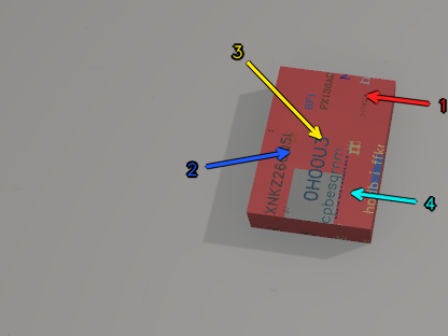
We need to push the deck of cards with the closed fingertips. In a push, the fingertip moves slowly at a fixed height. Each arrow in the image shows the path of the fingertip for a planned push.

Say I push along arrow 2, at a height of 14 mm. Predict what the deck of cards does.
It slides along with almost no turn.
